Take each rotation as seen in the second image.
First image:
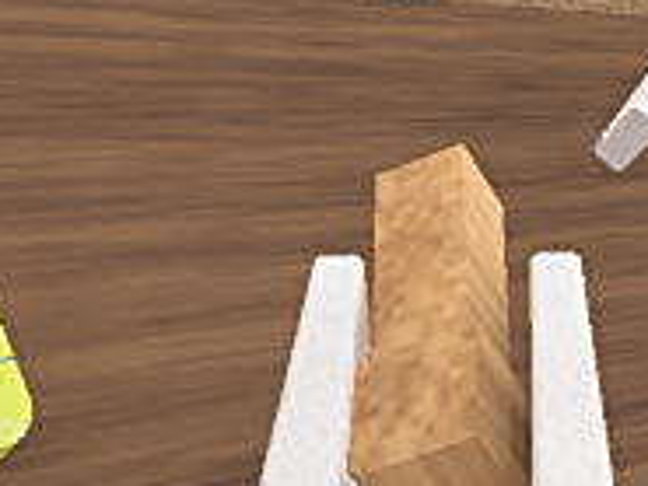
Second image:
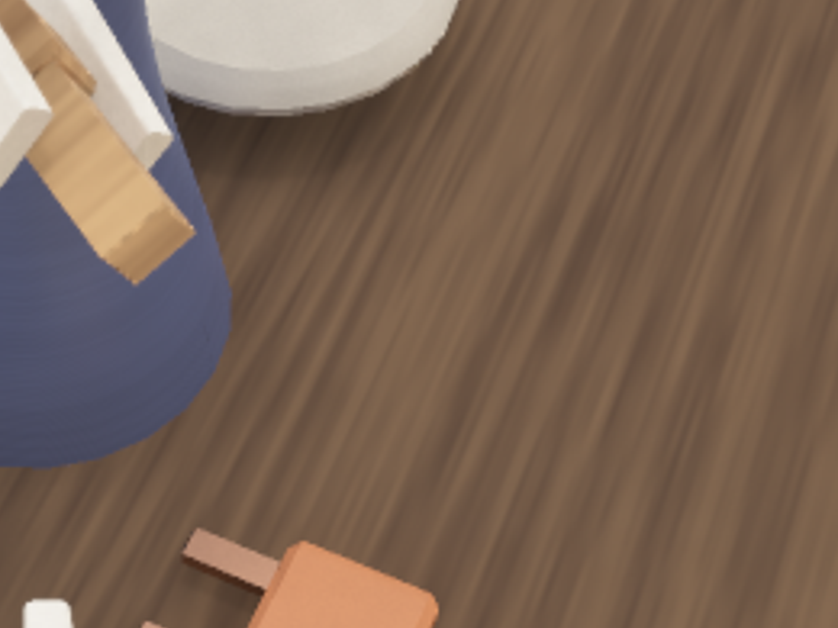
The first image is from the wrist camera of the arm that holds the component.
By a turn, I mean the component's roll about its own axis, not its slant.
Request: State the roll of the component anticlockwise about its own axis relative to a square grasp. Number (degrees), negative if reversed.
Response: -23
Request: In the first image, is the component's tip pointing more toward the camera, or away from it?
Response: Away
